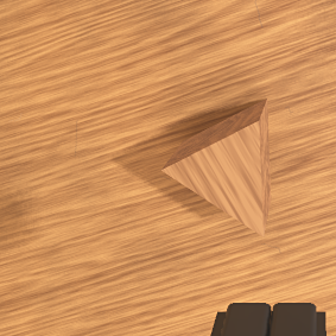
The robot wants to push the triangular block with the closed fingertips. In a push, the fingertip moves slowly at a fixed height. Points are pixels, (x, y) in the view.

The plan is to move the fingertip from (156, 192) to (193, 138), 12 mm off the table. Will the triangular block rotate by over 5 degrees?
Yes.
